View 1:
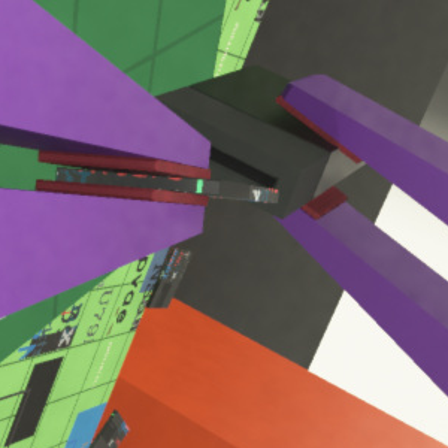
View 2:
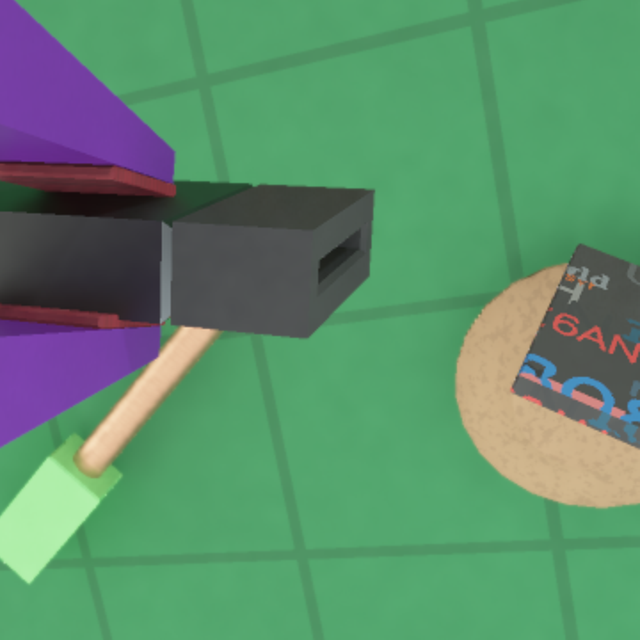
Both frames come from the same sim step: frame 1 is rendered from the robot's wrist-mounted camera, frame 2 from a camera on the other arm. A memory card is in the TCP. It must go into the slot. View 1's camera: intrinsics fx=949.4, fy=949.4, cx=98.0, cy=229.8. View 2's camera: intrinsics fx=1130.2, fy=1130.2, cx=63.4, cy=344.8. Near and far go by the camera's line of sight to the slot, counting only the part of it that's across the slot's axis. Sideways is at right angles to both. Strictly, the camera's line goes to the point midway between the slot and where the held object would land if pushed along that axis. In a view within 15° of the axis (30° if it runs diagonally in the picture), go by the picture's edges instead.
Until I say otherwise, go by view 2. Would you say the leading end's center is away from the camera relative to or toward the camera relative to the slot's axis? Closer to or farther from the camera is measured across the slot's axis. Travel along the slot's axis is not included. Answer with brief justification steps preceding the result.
View 2: leading end at (546, 312), slot at (344, 256)
View 1: leading end at (206, 190), slot at (215, 157)
Let g be the gap along the axis, d the offset away from view 2's camera, and s the offset downward in view 2
s ≈ 4.0 mm
In view 2 it looks 18.7 mm out along the axis: 0.98 g + 0.18 d = 18.7
In view 1 it looks 4.4 mm across the axis (down is positive): -0.86 d - 0.51 s = 4.4
Solving: g = 20.5 mm, d = -7.5 mm
Answer: Toward
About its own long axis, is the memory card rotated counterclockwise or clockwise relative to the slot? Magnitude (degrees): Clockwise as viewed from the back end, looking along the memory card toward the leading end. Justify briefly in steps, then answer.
Across its leading end, its midline runs from (541, 320) to (550, 303)
Matched to the slot, that would run from (541, 322) to (551, 302)
So it's rolled about 21° counterclockwise
Answer: 21 deg counterclockwise
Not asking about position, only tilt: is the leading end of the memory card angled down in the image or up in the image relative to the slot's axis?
Up
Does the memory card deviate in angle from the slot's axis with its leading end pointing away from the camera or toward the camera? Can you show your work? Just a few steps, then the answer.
If it were straight, the memory card would be seen about 89° from end-on
It's seen about 91° from end-on
Its back end leans 91 - 89 = 2° away from the camera, so its leading end points toward the camera
Answer: Toward
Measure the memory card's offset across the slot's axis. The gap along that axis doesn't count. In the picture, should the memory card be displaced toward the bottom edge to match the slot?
No
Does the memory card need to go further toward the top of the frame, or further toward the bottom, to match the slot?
Further toward the top
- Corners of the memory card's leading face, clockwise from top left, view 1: (140, 178), (279, 190), (277, 203), (139, 191)
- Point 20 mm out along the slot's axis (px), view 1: (163, 181)
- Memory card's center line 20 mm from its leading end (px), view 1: (165, 185)
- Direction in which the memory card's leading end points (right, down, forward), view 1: [0.41, 0.00, 0.91]
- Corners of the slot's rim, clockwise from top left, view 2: (320, 265), (366, 227), (365, 248), (318, 289)
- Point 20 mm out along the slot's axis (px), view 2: (547, 270)
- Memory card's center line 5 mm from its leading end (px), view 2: (599, 334)
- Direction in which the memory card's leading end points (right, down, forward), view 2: [-0.85, -0.42, 0.33]
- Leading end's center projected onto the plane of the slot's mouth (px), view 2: (327, 293)
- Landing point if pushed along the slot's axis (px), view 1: (257, 164)
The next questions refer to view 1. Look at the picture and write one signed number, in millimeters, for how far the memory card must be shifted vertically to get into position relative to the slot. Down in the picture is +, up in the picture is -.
-4.6 mm
